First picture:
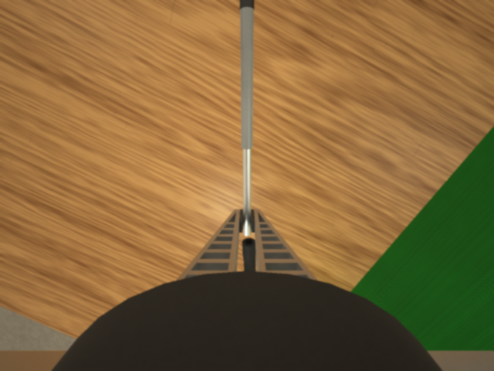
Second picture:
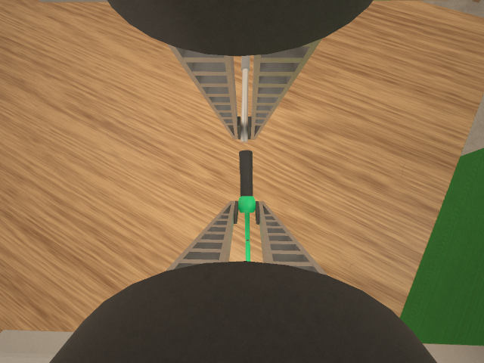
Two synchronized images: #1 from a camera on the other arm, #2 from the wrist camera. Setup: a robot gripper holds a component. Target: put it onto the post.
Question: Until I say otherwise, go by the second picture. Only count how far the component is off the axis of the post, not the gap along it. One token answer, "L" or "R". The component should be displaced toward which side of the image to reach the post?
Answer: L

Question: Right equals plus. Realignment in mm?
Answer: -1.2 mm

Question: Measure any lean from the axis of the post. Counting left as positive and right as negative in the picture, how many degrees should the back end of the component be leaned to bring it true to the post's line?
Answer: 2°

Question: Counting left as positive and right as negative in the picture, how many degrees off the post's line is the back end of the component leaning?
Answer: -2°

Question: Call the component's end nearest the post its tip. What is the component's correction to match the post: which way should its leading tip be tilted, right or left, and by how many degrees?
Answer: Right, 2 degrees

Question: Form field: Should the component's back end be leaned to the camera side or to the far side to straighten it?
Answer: The back end should be leaned 3° to the camera side.

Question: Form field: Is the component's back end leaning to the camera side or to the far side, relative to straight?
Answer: The back end leans 3° to the far side.
